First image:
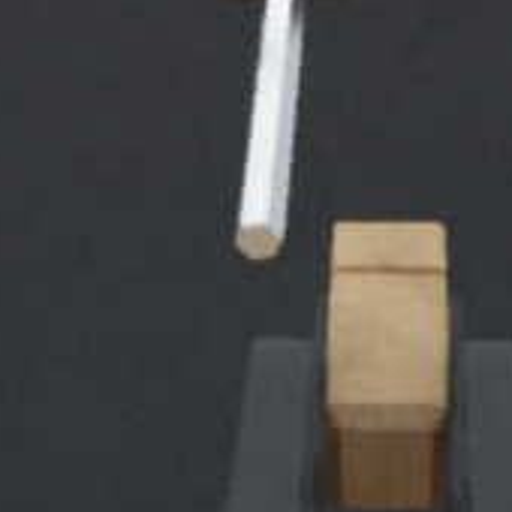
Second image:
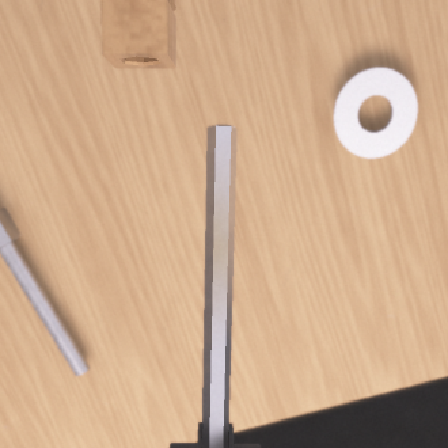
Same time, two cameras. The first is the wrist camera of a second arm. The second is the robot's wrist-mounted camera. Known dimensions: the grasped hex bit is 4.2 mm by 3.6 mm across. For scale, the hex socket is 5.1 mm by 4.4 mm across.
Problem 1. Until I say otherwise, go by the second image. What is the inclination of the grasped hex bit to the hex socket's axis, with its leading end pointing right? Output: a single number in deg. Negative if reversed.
0
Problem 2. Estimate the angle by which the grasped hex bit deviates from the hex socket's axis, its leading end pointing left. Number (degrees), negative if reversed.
0
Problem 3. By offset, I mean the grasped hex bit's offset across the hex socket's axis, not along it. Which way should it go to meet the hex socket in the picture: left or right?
Left
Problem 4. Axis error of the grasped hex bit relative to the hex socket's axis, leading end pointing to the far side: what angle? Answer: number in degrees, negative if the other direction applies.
1
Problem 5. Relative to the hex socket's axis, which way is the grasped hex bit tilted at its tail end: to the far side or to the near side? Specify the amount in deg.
near side, 1°
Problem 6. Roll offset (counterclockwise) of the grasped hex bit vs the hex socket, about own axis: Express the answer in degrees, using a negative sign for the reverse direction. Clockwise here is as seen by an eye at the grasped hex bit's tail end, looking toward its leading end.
19
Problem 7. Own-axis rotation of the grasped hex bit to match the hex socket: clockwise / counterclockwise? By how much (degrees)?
clockwise, 19°
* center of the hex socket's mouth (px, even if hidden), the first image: (388, 272)
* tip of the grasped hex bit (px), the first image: (258, 242)
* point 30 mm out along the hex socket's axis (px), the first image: (390, 92)
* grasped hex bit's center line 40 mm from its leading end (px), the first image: (283, 18)
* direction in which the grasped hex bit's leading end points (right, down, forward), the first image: [-0.02, 0.66, -0.75]
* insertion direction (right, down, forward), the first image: [-0.02, 0.64, -0.77]
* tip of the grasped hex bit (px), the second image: (222, 126)
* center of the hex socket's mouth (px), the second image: (140, 61)
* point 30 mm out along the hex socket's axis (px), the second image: (142, 292)
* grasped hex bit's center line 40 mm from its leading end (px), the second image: (215, 412)
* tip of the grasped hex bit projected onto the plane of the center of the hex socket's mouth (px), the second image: (223, 64)
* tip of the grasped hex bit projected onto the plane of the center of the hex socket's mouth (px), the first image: (252, 293)
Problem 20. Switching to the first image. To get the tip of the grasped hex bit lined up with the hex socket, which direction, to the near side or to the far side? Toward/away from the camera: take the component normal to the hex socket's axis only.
near side
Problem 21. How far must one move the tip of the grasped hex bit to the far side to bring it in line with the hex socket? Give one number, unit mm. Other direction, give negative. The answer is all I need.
-2.9
